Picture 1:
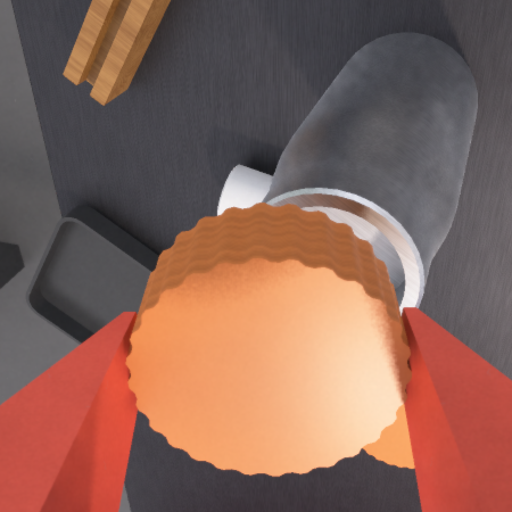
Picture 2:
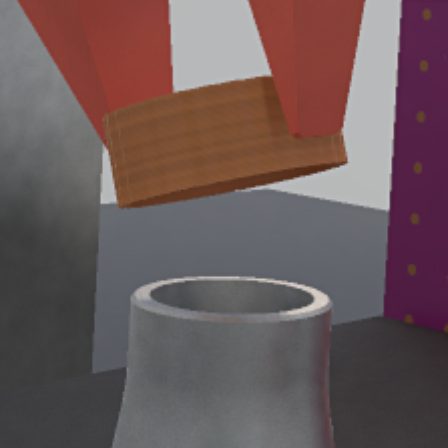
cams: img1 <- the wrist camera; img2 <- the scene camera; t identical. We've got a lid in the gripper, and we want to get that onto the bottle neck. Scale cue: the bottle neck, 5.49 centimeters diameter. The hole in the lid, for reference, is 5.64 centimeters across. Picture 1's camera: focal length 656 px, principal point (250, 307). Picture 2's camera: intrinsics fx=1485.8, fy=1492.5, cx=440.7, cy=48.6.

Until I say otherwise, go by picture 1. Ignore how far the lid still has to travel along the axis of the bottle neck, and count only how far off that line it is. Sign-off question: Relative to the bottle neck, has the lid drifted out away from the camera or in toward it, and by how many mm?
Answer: In toward the camera, 5.1 mm
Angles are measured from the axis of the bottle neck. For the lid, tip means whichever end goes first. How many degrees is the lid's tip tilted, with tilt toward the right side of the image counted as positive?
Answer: -15°
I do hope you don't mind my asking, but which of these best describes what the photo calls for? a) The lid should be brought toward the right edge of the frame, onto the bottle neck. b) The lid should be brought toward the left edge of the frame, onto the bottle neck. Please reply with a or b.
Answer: a
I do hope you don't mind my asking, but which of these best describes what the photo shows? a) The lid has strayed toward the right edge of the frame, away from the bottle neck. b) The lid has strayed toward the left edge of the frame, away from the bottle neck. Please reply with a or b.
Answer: b
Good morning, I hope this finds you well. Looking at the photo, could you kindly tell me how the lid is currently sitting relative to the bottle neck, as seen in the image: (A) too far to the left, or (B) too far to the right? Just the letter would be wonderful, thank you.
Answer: A
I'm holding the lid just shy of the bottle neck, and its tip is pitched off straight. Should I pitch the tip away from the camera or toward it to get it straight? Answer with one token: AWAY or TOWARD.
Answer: TOWARD
